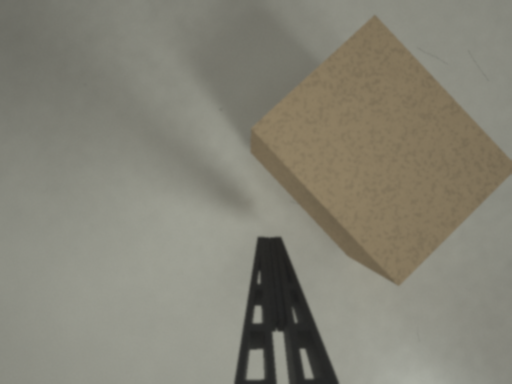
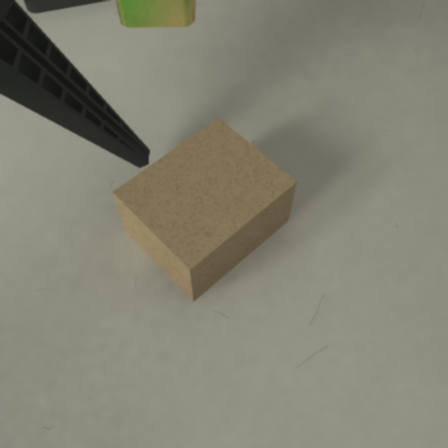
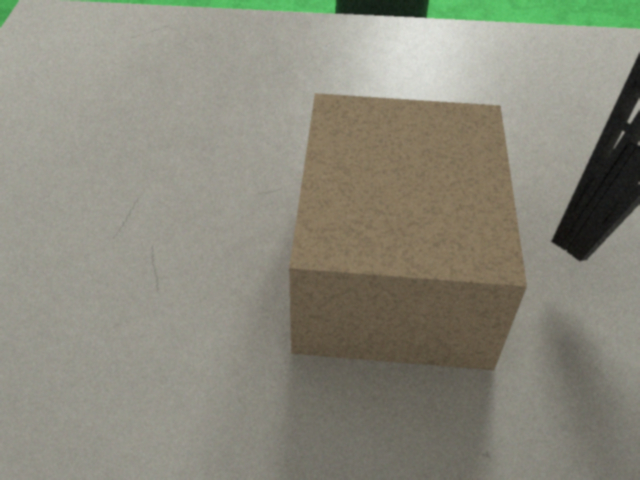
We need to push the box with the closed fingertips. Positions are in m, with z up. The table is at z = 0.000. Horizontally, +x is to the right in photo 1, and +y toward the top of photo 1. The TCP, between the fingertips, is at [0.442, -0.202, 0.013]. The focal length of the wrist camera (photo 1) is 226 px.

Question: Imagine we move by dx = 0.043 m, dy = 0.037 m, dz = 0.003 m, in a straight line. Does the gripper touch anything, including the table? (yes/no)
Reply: yes

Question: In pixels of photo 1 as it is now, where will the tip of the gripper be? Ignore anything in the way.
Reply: [359, 165]

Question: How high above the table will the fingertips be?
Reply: 0.017 m
